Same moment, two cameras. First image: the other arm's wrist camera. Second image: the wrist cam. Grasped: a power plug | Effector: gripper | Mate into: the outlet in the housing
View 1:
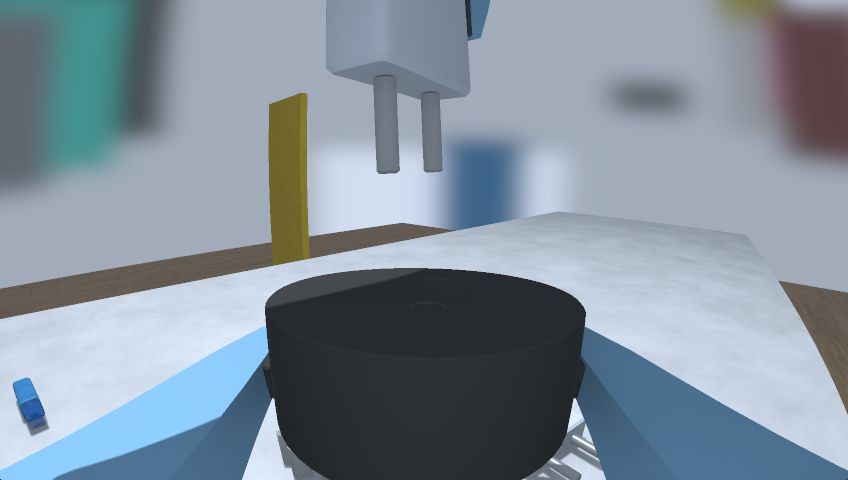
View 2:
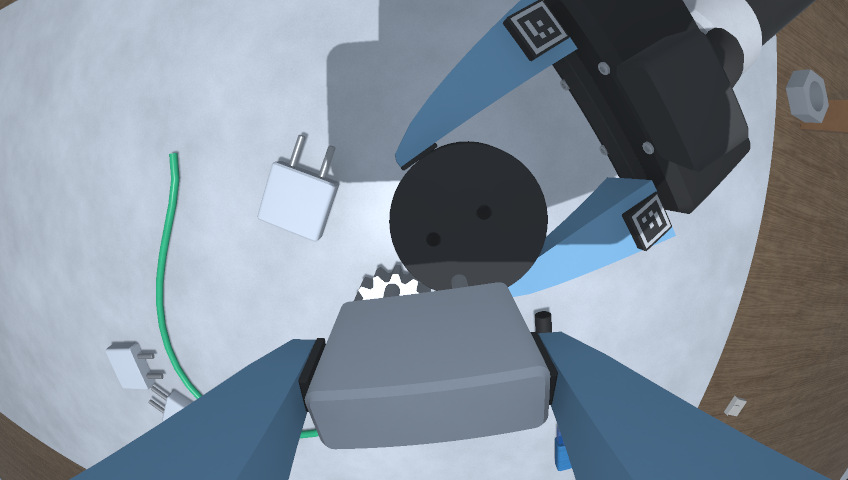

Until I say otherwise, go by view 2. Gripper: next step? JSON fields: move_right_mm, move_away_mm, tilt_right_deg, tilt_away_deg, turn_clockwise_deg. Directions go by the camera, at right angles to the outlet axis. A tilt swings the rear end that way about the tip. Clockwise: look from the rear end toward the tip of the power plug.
{"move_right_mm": 8.2, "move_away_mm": -12.6, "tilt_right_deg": -5, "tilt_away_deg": 0, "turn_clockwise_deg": -22}
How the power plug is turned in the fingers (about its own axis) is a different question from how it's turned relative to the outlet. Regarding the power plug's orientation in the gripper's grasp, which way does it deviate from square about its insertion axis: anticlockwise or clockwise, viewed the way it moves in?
Anticlockwise
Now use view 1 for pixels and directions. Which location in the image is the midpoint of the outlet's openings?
(433, 291)
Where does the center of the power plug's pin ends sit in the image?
(413, 172)
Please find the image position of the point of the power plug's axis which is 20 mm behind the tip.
(409, 79)
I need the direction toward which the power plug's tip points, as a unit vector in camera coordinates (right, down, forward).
[0.04, 0.99, 0.17]
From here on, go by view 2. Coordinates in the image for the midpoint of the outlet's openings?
(458, 226)
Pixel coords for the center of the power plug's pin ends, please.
(425, 285)
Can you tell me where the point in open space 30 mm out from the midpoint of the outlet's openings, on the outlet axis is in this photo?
(459, 255)
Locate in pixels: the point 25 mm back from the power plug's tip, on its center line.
(426, 329)
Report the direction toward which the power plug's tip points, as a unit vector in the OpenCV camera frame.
[-0.01, -0.29, 0.96]
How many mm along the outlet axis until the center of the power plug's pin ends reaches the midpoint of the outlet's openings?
21.5 mm
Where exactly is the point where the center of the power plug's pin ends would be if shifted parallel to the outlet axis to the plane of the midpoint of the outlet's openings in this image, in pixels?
(430, 260)
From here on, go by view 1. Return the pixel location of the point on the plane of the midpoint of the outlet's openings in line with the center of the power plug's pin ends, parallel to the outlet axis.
(411, 274)
